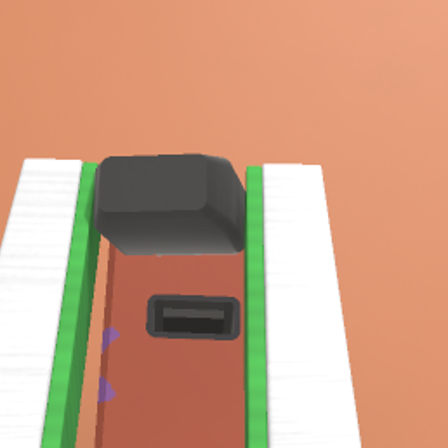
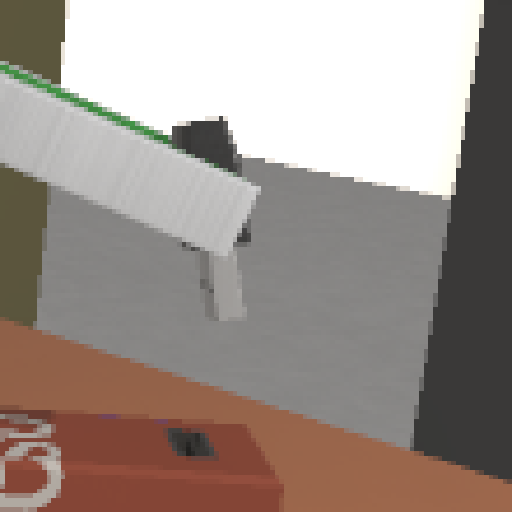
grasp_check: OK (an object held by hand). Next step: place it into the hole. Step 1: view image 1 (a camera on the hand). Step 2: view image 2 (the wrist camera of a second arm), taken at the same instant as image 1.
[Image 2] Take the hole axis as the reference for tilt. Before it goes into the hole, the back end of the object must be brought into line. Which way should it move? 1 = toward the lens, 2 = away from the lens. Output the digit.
1
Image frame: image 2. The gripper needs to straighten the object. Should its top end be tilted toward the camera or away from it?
toward
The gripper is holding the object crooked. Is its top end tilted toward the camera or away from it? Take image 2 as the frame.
away
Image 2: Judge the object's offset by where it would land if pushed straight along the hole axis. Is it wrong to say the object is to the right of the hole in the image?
No
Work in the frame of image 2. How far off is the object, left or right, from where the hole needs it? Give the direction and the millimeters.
3.0 mm right
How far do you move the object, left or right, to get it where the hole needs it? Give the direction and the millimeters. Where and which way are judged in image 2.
3.0 mm left
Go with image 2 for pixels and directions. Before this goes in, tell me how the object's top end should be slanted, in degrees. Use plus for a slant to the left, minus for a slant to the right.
-15°
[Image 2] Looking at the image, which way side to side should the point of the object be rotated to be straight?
Left
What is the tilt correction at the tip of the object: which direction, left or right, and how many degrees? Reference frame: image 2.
Left, 15°
